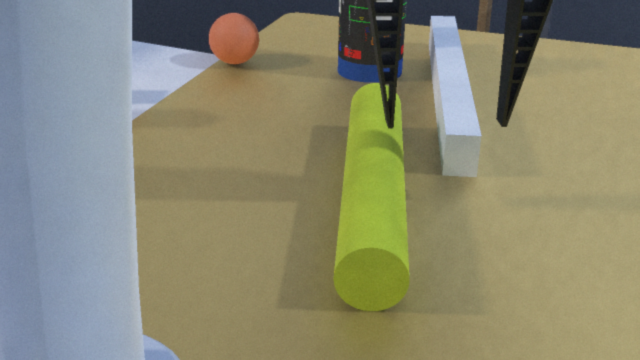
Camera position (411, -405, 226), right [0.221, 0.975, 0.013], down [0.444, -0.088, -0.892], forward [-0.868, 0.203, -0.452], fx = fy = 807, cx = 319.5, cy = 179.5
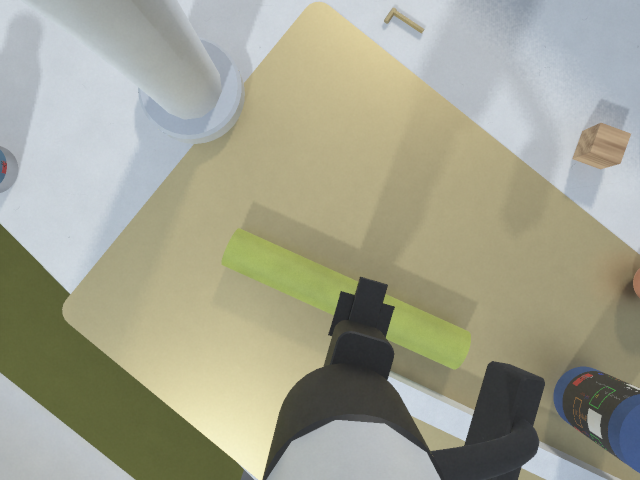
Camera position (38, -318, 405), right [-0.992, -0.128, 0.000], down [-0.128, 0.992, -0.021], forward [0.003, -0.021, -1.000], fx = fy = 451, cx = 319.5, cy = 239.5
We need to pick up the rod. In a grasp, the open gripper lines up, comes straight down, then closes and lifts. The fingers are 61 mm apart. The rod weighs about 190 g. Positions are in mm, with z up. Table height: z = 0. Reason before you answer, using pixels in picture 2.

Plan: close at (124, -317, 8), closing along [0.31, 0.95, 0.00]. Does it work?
Open fingertips: (207, 269) and (238, 207)
Their height above the table: 8 mm
Way in: clear.
Between the pads: nothing. They close 5 mm to the side of it.
Answer: No.
